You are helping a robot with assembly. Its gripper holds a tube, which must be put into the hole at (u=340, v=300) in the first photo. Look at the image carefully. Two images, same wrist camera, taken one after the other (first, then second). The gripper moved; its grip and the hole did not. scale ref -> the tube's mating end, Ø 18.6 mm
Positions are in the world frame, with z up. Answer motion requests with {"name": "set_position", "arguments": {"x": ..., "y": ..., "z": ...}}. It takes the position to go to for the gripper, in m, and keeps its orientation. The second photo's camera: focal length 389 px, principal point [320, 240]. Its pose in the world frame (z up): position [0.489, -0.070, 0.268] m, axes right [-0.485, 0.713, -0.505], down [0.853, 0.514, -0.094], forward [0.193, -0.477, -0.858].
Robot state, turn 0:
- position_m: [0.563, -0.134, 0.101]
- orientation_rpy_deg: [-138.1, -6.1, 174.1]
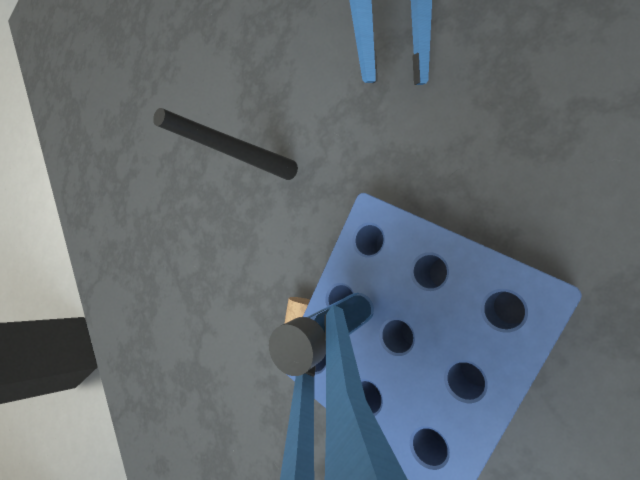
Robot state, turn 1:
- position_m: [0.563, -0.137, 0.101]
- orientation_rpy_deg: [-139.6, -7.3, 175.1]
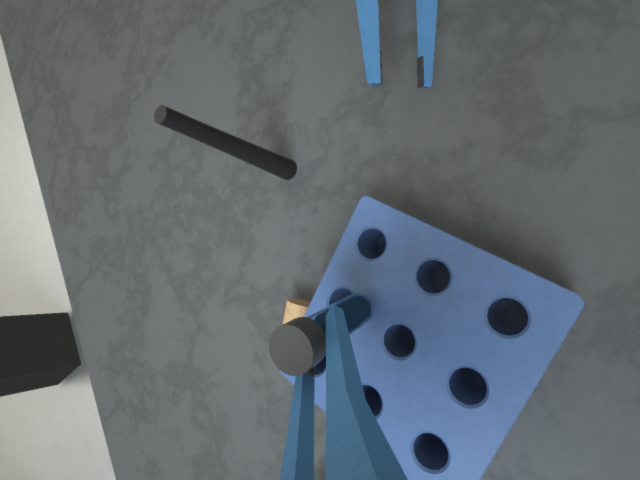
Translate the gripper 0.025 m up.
{"name": "set_position", "arguments": {"x": 0.563, "y": -0.137, "z": 0.126}}
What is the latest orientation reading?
[-139.6, -7.3, 175.1]
